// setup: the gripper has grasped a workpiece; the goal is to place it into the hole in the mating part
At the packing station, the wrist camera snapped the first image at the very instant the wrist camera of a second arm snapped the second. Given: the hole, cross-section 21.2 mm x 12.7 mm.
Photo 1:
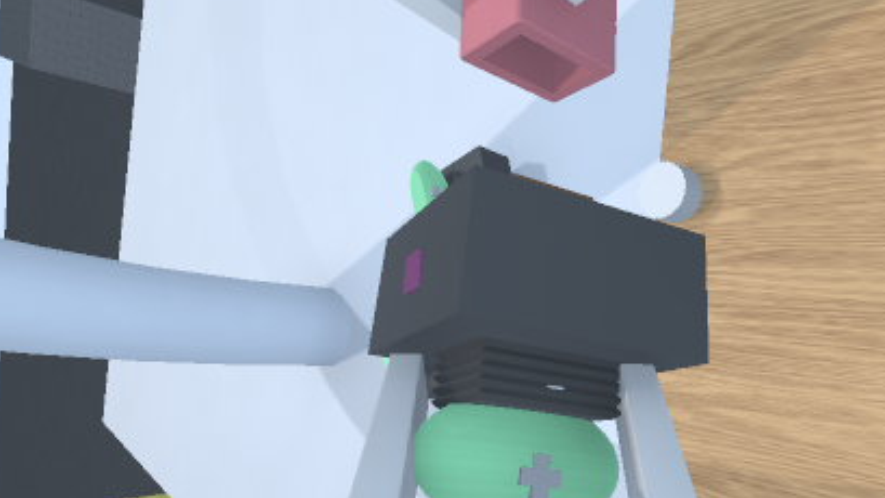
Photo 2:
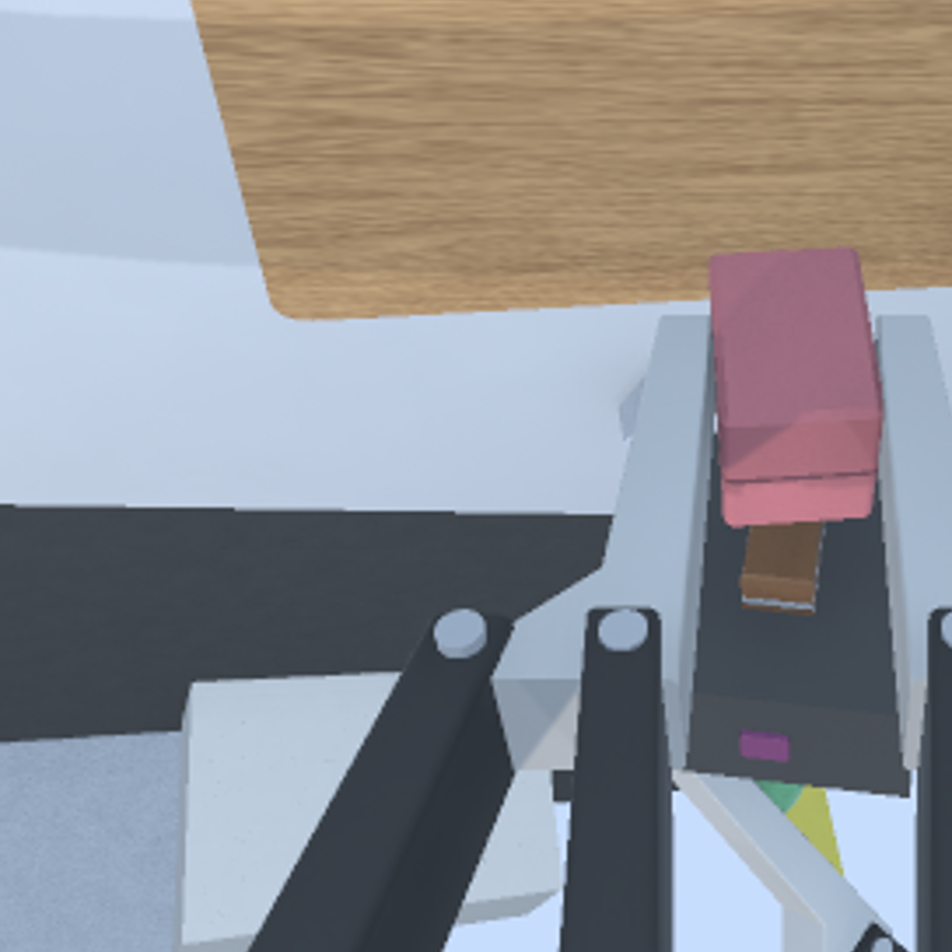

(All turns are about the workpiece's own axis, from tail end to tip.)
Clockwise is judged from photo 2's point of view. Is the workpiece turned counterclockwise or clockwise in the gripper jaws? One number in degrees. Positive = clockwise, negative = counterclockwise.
-28.9
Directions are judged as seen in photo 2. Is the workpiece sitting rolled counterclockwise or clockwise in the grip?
counterclockwise
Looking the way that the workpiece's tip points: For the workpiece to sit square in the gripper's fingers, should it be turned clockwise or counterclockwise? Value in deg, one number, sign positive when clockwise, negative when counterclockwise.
-28.9
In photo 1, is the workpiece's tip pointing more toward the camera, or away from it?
away
